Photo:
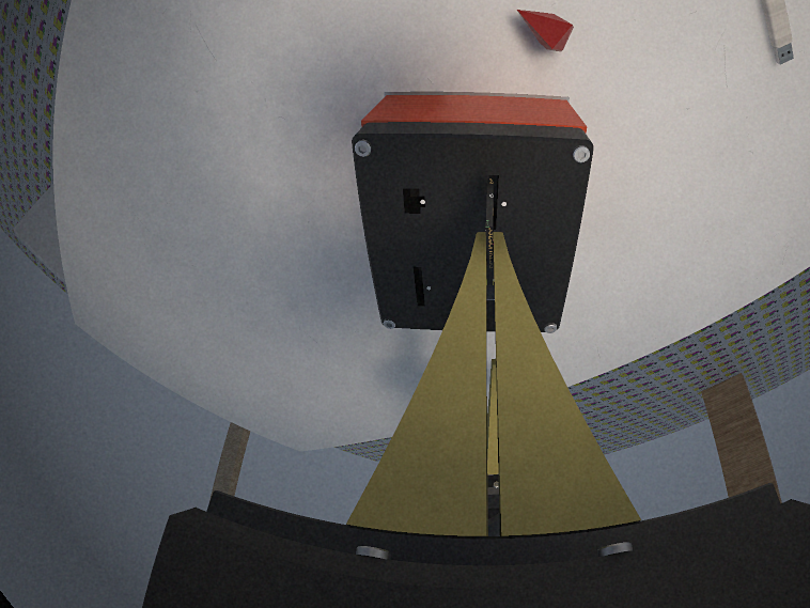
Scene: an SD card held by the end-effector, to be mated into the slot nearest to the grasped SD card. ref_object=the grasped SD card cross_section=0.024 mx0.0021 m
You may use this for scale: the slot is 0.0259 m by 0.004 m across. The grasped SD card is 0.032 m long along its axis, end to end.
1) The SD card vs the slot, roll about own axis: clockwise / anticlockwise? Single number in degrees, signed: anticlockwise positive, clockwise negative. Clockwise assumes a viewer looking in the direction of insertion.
+3

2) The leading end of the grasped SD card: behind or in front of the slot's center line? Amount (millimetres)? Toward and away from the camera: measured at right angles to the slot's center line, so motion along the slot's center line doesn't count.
in front, 4.9 mm

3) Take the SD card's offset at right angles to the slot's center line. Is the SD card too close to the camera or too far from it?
Too close

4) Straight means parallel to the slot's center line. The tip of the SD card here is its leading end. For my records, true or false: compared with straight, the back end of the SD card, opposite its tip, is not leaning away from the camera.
False

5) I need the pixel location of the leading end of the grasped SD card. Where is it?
(490, 205)

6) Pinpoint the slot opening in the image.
(492, 203)

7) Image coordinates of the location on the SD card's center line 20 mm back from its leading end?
(490, 236)

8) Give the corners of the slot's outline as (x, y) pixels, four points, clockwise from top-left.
(488, 175), (498, 175), (496, 229), (486, 229)

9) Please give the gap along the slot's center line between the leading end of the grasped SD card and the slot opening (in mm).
10.6 mm

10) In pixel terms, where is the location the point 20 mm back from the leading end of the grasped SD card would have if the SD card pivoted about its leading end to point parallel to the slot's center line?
(491, 234)

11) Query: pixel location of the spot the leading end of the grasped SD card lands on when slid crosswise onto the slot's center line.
(492, 216)

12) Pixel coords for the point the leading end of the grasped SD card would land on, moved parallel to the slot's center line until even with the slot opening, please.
(490, 193)
